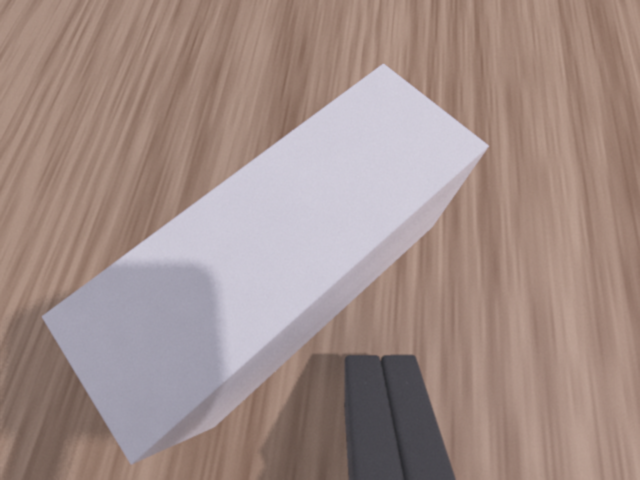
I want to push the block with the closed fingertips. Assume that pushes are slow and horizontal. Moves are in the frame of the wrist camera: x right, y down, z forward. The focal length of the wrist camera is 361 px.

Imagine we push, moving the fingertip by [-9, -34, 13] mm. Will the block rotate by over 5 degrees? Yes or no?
Yes

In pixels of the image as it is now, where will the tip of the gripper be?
[340, 251]

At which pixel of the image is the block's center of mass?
[292, 258]

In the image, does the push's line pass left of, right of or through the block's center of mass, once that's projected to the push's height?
Right of it
